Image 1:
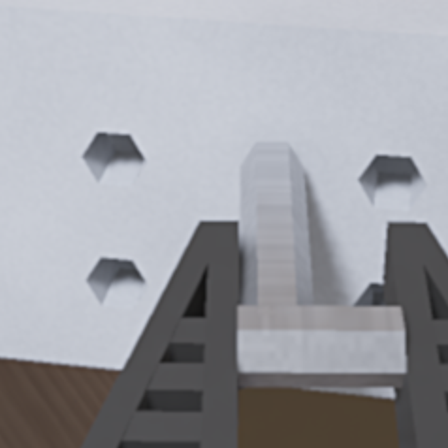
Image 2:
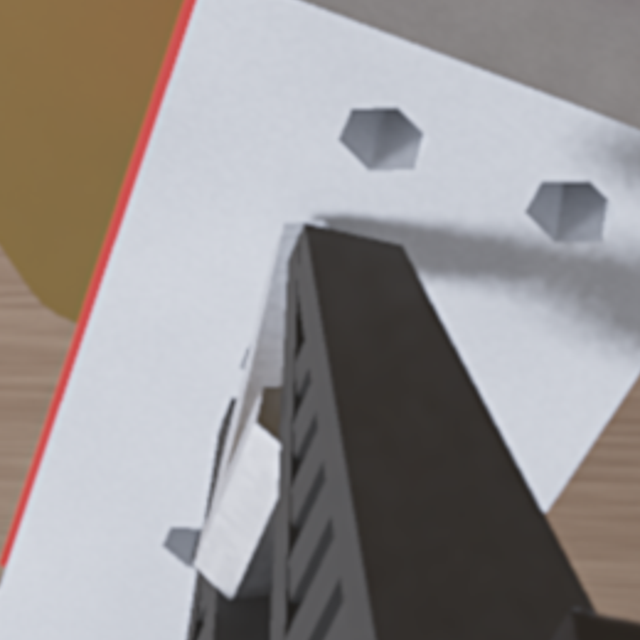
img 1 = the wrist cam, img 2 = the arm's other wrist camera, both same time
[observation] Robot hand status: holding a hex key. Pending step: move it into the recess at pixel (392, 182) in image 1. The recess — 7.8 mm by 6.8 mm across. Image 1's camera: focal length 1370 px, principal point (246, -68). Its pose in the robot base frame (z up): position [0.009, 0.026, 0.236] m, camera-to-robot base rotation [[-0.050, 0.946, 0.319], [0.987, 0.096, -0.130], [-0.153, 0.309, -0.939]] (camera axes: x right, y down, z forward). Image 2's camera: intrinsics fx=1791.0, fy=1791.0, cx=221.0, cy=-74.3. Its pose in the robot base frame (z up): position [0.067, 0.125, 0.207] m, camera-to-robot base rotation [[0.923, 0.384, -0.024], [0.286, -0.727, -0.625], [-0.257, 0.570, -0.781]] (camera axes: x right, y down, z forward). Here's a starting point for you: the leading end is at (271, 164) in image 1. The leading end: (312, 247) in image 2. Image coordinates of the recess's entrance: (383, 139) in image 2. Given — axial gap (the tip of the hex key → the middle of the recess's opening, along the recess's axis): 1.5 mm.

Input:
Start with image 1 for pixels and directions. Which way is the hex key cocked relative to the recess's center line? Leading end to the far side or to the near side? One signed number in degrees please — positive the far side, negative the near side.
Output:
-1.3

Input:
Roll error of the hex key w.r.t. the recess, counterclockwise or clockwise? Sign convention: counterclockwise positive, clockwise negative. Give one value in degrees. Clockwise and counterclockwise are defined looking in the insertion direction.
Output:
0.0

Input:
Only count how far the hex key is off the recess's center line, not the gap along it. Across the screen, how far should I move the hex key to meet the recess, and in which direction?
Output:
13.5 mm to the right

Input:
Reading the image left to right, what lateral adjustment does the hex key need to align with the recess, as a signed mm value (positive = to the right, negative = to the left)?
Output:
+13.5 mm

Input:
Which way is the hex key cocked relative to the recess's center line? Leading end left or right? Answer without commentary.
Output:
Left

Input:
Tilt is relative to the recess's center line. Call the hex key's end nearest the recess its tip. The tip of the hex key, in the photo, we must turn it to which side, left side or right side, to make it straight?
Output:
right
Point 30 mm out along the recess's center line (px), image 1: (374, 341)
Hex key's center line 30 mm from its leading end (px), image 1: (276, 334)
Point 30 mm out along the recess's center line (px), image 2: (301, 430)
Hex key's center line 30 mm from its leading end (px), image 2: (257, 510)
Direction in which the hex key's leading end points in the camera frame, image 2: [0.17, -0.47, 0.87]
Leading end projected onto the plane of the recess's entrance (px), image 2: (315, 235)
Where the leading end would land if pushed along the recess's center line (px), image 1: (273, 157)

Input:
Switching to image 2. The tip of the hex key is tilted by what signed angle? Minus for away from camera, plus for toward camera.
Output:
-8.5°

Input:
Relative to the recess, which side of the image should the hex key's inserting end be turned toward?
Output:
Right

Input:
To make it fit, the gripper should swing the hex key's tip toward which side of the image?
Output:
Right
